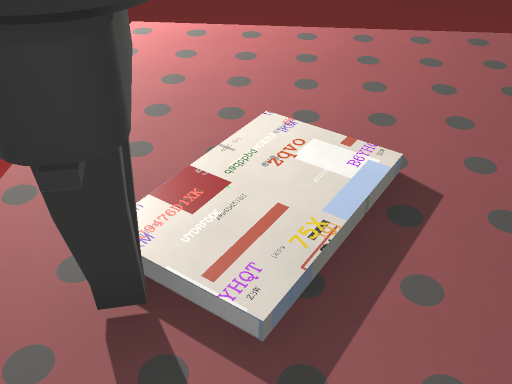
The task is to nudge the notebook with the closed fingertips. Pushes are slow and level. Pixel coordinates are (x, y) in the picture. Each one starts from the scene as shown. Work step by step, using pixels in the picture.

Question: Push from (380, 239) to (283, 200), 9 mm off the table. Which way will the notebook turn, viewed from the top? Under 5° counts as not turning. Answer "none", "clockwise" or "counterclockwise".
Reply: Center of mass: (265, 198)
Looking along the push, its line passes 2 mm right of the center of mass.
That leaves almost no lever to turn it.
Answer: none

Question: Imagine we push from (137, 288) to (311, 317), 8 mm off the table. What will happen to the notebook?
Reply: Center of mass: (265, 198)
Looking along the push, its line passes 79 mm right of the center of mass.
Pushing on the right turns it counterclockwise.
Answer: It slides, and turns counterclockwise by about 15° (seen from above).

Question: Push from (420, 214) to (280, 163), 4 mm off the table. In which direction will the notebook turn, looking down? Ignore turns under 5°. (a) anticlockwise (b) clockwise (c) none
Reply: Center of mass: (265, 198)
Looking along the push, its line passes 38 mm right of the center of mass.
Pushing on the right turns it counterclockwise.
Answer: a

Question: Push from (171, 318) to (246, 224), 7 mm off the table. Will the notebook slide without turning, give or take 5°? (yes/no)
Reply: Center of mass: (265, 198)
Looking along the push, its line passes 1 mm right of the center of mass.
That leaves almost no lever to turn it.
Answer: yes

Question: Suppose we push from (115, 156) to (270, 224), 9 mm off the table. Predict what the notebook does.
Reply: Center of mass: (265, 198)
Looking along the push, its line passes 20 mm right of the center of mass.
Pushing on the right turns it counterclockwise.
Answer: It slides, and turns counterclockwise by about 30° (seen from above).

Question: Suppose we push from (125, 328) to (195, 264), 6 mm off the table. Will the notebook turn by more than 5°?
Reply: Center of mass: (265, 198)
Looking along the push, its line passes 1 mm right of the center of mass.
That leaves almost no lever to turn it.
Answer: No.
